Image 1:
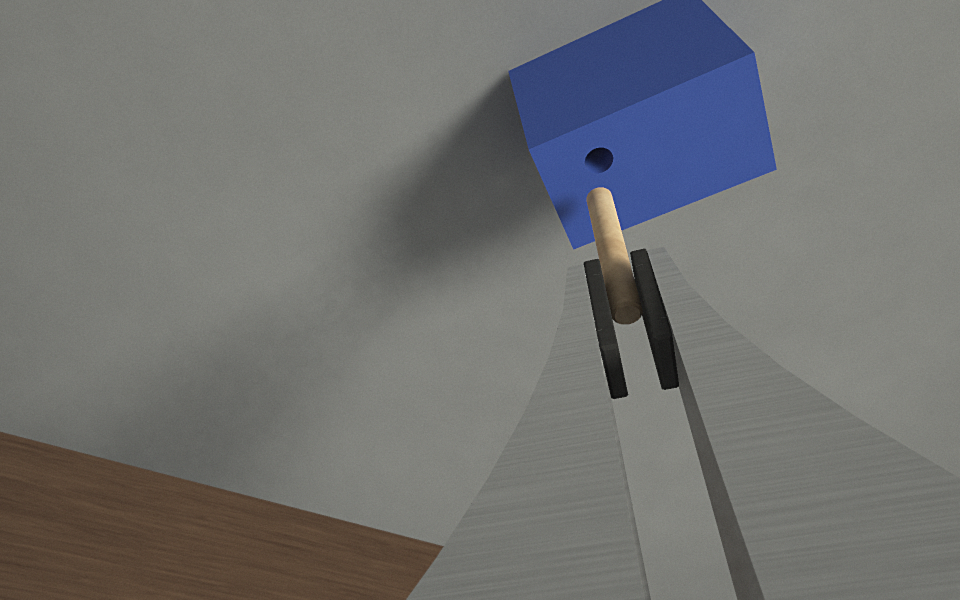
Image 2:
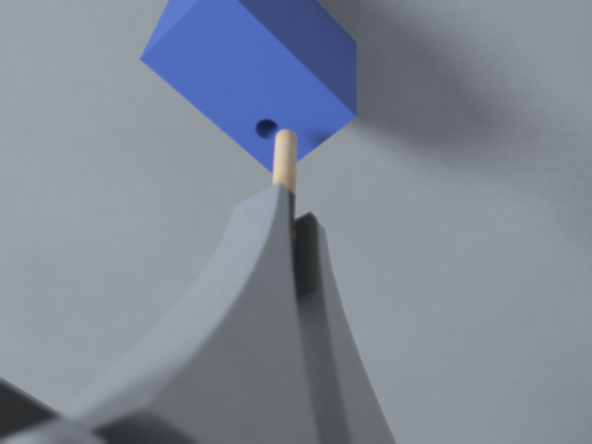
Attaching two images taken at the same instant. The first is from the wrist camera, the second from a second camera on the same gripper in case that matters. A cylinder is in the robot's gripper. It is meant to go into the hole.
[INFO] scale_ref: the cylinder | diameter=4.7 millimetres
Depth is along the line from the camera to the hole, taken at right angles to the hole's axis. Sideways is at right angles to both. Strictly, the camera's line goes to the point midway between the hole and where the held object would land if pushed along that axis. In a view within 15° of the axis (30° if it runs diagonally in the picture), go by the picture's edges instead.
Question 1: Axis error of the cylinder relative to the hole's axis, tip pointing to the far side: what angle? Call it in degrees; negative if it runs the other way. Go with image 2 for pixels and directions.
-3
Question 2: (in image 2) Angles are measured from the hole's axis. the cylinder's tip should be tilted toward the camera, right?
no
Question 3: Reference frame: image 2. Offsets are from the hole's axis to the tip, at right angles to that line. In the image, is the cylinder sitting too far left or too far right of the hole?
Right
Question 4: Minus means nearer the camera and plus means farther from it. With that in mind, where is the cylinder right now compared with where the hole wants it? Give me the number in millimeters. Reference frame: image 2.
-1.9 mm
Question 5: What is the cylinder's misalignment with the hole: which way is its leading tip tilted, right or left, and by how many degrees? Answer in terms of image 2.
Left, 3 degrees
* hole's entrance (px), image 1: (598, 160)
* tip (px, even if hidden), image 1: (598, 197)
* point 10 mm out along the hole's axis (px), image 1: (610, 188)
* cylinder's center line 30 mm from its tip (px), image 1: (624, 303)
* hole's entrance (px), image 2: (267, 129)
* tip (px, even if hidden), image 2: (286, 137)
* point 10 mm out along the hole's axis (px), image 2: (262, 154)
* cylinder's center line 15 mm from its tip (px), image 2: (284, 180)
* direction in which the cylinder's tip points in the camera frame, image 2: [0.01, -0.68, 0.73]
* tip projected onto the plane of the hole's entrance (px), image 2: (288, 125)
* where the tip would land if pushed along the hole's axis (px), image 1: (593, 183)
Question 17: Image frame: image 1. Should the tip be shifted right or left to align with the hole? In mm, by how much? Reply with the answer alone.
right, 2.4 mm
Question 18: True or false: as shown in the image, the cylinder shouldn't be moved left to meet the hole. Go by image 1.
True
